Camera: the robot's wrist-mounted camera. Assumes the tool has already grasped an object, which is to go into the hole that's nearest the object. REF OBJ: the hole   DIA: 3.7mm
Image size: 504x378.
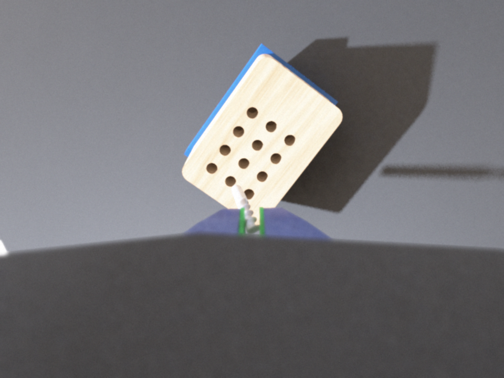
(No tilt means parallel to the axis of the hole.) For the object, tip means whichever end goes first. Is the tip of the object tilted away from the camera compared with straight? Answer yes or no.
yes
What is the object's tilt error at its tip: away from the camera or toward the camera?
The tip is off by 8° away from the camera.
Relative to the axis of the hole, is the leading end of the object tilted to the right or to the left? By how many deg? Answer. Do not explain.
5° left
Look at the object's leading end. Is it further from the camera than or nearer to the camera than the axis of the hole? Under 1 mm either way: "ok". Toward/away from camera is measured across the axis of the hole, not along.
ok
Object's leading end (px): (236, 189)
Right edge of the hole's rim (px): (236, 182)
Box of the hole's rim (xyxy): [224, 175, 236, 186]
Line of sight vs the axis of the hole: 15°
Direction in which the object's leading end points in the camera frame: [-0.09, -0.15, 0.98]
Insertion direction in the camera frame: [0.00, -0.28, 0.96]
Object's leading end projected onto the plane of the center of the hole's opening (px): (237, 182)
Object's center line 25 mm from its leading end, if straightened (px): (233, 216)
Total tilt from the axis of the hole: 9°
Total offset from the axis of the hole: 2.3 mm
